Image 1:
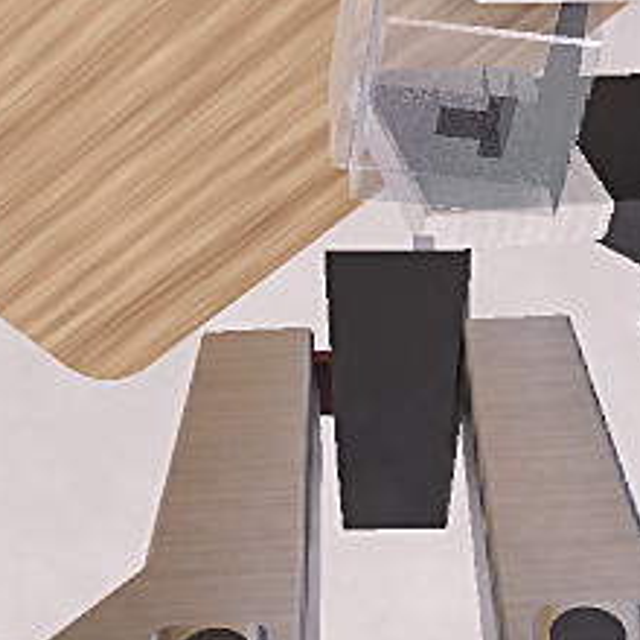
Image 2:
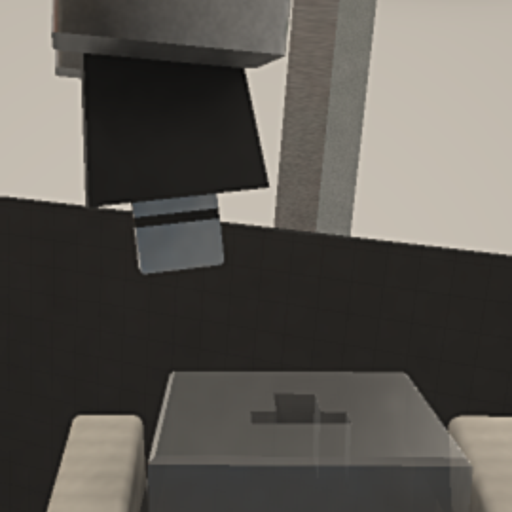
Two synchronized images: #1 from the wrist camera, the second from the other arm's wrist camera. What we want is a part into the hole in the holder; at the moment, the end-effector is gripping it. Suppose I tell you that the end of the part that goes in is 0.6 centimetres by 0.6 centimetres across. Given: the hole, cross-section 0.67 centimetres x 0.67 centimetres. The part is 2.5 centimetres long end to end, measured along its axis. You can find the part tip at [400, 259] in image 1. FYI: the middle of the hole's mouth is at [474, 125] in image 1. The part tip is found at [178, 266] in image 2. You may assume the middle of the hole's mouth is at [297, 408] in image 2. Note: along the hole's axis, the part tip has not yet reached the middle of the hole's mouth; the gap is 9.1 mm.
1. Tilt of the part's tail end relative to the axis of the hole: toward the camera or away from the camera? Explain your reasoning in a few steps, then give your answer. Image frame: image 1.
If it were straight, the part would be seen about 40° from end-on
It's seen about 45° from end-on
Its tail end leans 45 - 40 = 5° away from the camera, so its leading end points toward the camera
=> away

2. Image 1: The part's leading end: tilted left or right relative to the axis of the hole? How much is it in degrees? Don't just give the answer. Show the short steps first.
Leading end at [400, 259]
20 mm back along its center line: [394, 441]
If it were straight, that would be at [415, 425]
The difference has a component of 23.1 px left
At about 12.96 px/mm, that's 23.1 / 12.96 = 1.8 mm
Its tail end leans asin(1.8 / 20) = 5° that way, so its leading end points right
=> 5° right

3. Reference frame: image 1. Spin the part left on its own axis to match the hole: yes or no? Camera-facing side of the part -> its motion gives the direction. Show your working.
Across its leading end, its midline runs from [366, 259] to [434, 259]
Matched to the hole, that would run from [366, 254] to [434, 263]
So it's rolled about 11° left
=> no

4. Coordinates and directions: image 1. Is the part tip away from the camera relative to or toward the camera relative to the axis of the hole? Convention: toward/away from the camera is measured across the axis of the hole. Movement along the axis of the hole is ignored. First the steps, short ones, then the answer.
Image 1: leading end at [400, 259], hole at [474, 125]
Image 2: leading end at [178, 266], hole at [297, 408]
Let g be the gap along the axis, d the offset away from image 1's camera, and s the offset to the right in image 1
s ≈ -8.0 mm
In image 1 it looks 10.4 mm out along the axis: 0.57 g + 0.82 d + 0.04 s = 10.4
In image 2 it looks 10.3 mm out along the axis: 0.95 g - 0.11 d - 0.29 s = 10.3
Solving: g = 9.2 mm, d = 6.7 mm
=> away
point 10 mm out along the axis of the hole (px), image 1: [485, 192]
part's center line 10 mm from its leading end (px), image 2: [162, 127]
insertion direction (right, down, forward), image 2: [0.00, 0.96, 0.28]
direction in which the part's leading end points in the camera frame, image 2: [0.11, 0.97, 0.22]
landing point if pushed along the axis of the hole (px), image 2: [179, 384]
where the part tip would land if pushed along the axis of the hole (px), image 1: [394, 196]

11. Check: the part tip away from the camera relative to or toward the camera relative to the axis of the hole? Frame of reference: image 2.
away

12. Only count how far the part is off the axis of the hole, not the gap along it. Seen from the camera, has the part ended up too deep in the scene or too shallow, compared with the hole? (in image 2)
Too deep
